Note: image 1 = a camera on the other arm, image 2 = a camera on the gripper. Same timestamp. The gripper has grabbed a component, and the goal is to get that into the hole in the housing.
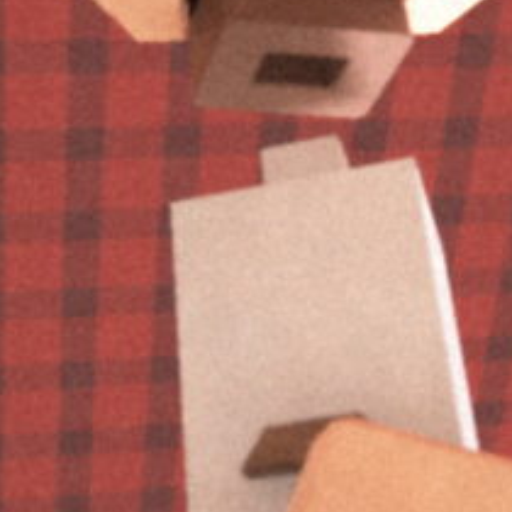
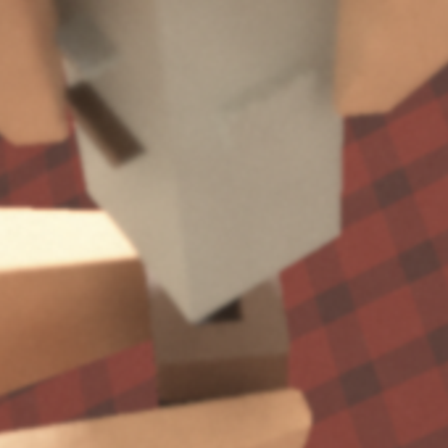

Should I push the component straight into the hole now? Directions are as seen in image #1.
Not yet. Turn the component 28 deg clockwise, as seen from its rear end. Then push it straight in.
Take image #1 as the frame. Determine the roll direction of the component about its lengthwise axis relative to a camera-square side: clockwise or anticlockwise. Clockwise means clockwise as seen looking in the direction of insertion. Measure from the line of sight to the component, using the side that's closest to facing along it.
Anticlockwise
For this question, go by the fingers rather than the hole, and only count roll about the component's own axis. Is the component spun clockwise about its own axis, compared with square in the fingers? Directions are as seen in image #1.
No
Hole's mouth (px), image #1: (300, 72)
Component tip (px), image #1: (304, 153)
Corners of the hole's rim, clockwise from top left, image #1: (267, 53), (350, 60), (331, 90), (251, 84)
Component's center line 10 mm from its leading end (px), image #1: (320, 285)
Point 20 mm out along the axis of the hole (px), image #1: (329, 336)
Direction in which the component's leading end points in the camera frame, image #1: [-0.07, -0.81, 0.58]
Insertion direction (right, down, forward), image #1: [-0.07, -0.83, 0.55]
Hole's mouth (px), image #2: (214, 291)
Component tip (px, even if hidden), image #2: (214, 252)
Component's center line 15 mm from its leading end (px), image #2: (205, 144)
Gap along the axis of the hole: 6.7 mm
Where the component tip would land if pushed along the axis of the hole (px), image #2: (215, 295)
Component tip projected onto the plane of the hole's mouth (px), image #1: (295, 72)
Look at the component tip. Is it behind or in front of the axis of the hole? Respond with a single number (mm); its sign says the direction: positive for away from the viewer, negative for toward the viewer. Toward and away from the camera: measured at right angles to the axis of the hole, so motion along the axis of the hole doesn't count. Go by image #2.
-0.4
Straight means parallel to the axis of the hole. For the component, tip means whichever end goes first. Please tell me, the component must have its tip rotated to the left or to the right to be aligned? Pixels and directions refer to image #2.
To the left.
